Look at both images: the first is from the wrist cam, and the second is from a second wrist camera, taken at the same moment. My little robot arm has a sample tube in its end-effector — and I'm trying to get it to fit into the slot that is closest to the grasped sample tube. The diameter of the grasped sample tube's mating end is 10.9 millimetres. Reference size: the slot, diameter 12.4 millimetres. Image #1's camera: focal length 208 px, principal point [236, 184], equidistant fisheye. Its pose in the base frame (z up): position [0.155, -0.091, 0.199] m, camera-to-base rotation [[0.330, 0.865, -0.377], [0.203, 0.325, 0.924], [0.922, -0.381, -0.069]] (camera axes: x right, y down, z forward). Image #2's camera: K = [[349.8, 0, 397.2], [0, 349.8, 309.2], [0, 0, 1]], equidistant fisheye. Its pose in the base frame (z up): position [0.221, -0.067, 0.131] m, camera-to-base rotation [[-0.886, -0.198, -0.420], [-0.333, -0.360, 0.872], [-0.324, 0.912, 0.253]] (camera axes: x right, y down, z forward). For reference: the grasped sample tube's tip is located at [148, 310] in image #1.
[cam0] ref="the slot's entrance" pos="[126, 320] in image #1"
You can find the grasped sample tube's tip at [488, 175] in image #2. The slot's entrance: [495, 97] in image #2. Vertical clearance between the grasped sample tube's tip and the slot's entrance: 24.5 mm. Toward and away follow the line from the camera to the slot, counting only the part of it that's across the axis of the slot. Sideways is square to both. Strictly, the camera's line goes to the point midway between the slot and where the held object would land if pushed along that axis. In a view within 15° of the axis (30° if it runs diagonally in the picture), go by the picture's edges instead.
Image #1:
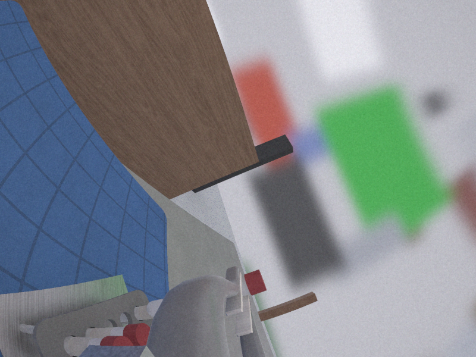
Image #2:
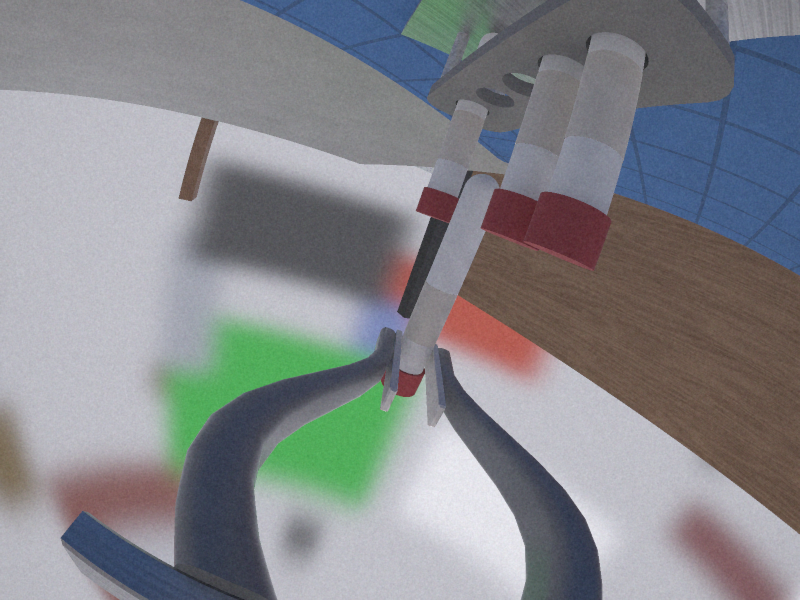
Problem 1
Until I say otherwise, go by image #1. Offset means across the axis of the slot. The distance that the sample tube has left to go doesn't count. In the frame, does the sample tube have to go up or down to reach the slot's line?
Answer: It has to go down in the frame.
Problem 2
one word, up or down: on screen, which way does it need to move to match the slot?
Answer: down
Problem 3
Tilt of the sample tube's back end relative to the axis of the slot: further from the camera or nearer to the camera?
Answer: Further
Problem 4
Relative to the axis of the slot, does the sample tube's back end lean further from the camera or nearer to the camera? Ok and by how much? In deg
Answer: 4.7 degrees further
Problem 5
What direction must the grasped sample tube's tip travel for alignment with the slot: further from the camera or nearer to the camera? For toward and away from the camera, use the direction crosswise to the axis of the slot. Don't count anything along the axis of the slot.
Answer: Further
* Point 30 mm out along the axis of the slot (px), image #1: [159, 316]
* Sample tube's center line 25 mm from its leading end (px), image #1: [182, 303]
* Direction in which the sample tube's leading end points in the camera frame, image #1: [-0.94, 0.35, 0.00]
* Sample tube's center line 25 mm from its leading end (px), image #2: [457, 251]
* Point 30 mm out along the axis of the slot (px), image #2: [464, 185]
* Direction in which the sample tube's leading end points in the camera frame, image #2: [0.35, -0.88, -0.32]
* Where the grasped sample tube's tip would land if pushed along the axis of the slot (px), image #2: [512, 105]
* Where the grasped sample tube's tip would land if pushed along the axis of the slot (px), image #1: [122, 313]
